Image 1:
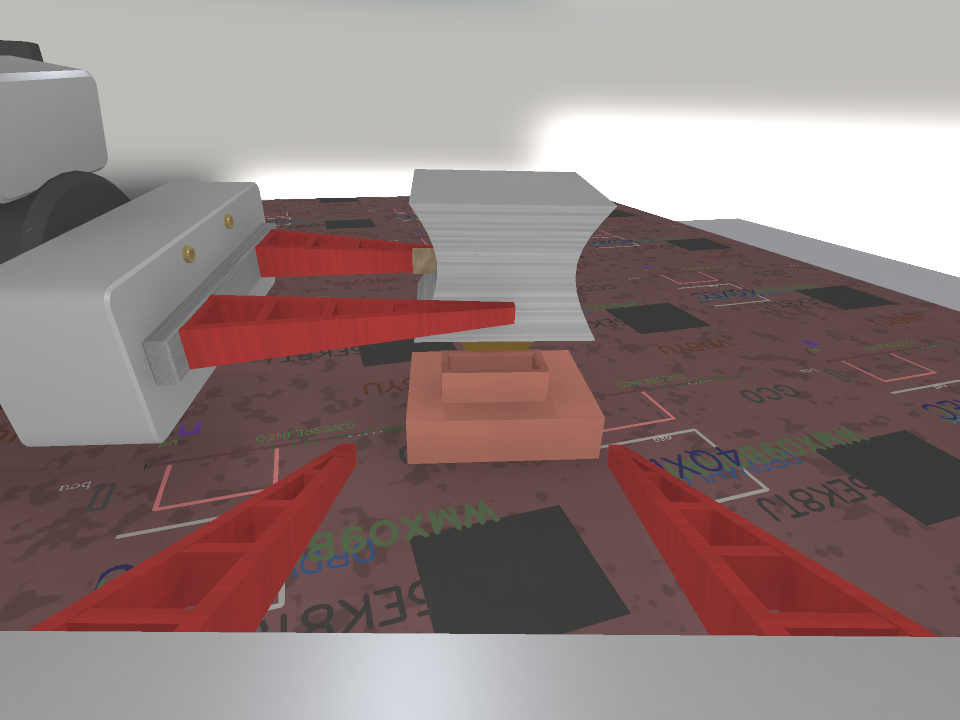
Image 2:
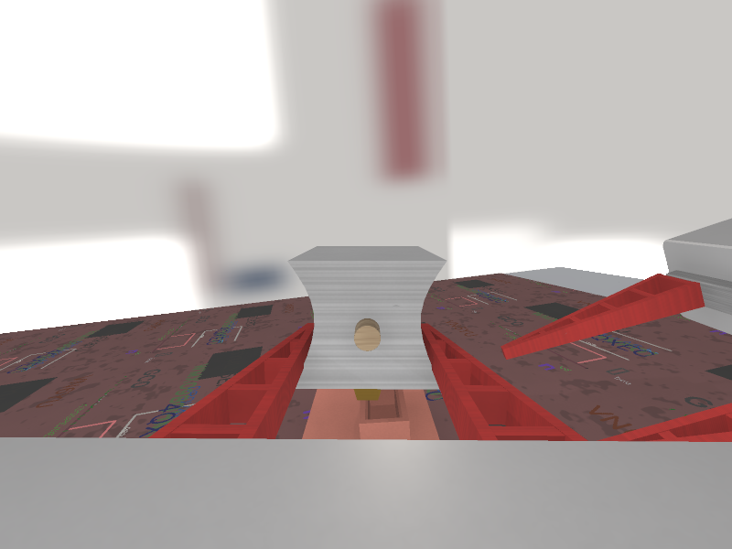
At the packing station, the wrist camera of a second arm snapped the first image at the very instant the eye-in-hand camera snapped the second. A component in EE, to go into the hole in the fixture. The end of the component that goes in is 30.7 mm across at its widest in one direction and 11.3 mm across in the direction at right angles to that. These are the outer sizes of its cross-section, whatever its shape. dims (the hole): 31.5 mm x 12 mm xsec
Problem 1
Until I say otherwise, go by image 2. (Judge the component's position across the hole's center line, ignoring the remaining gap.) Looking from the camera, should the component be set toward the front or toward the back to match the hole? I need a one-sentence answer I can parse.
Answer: It should be set toward the front.
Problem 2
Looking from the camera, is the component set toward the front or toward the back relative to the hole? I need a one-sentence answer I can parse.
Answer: It is set toward the back.
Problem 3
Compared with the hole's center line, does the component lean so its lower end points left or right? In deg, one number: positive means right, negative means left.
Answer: -4
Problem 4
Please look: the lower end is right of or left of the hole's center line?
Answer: Left
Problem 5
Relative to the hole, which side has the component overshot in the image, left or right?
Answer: Left
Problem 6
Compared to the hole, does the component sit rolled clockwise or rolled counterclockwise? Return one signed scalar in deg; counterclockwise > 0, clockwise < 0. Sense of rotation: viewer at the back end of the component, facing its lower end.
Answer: 0
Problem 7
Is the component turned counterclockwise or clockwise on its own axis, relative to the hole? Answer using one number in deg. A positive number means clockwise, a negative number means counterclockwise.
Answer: 0
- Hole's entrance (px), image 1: (493, 360)
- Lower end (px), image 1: (495, 345)
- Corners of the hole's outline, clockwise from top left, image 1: (449, 354), (533, 353), (538, 367), (450, 368)
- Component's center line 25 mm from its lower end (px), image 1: (499, 282)
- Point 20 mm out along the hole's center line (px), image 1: (495, 309)
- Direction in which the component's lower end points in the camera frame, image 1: [-0.03, 0.86, 0.50]
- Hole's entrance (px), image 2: (381, 394)
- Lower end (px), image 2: (367, 385)
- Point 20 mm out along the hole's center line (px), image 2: (378, 349)
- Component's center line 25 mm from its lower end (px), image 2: (367, 330)
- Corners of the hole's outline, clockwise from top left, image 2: (367, 377), (393, 375), (399, 415), (367, 417)
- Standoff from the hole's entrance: 4 mm
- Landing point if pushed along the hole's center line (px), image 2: (368, 393)
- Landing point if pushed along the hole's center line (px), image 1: (495, 353)
